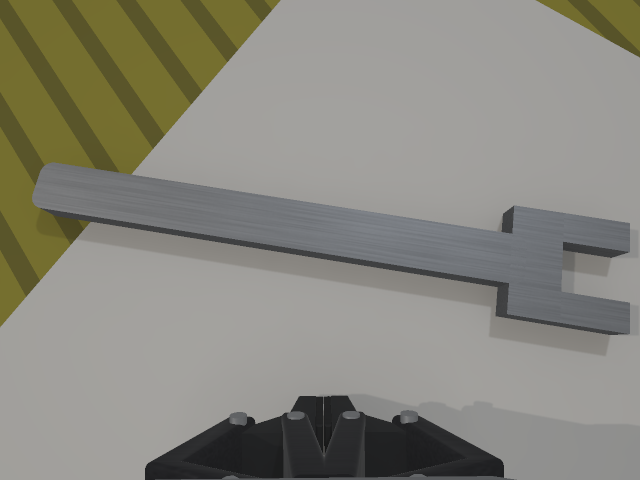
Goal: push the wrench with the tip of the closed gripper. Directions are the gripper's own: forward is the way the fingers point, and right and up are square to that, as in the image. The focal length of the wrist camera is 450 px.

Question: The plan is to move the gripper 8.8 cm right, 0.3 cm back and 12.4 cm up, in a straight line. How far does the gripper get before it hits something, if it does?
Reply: All the way

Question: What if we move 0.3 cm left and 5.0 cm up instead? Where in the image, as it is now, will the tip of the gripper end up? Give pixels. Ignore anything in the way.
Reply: (313, 270)
